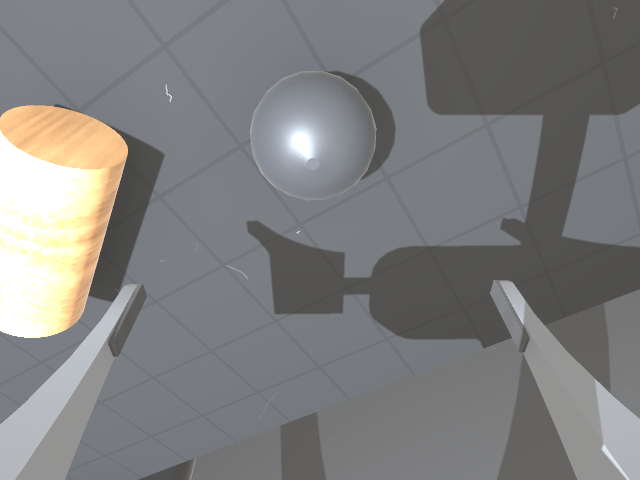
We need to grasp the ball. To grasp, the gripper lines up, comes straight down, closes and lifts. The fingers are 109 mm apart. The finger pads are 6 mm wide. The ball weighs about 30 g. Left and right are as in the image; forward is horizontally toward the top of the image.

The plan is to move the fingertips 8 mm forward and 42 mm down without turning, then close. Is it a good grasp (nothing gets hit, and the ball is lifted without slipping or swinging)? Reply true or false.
false
